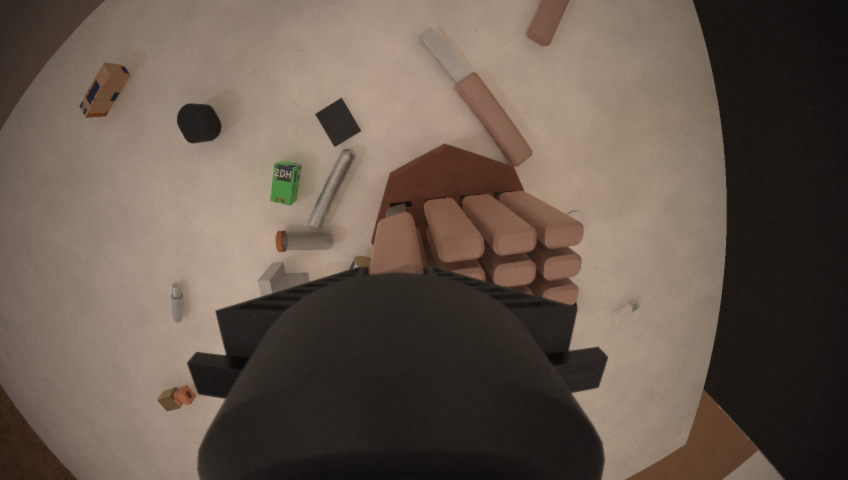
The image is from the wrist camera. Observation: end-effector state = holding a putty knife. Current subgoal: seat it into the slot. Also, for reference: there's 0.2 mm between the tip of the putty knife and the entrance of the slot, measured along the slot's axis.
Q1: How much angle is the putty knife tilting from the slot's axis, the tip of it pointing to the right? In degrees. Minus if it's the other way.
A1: 0
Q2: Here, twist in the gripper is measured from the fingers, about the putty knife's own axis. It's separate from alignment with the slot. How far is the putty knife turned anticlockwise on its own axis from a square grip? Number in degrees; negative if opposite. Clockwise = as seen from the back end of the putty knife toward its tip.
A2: 18
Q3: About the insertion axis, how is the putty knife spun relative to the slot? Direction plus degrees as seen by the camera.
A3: CCW 11°
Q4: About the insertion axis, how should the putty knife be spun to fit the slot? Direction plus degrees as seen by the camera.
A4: CW 11°
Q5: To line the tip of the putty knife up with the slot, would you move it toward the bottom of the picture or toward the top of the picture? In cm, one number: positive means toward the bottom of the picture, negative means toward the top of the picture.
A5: -0.06
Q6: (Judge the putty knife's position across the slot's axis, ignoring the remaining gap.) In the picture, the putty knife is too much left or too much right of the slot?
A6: Too much left
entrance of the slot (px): (401, 205)
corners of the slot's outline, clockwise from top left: (390, 203), (411, 201), (412, 206), (390, 209)
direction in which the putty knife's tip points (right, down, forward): [-0.08, -0.32, 0.95]
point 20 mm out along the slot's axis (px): (401, 211)
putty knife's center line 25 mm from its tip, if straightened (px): (396, 214)
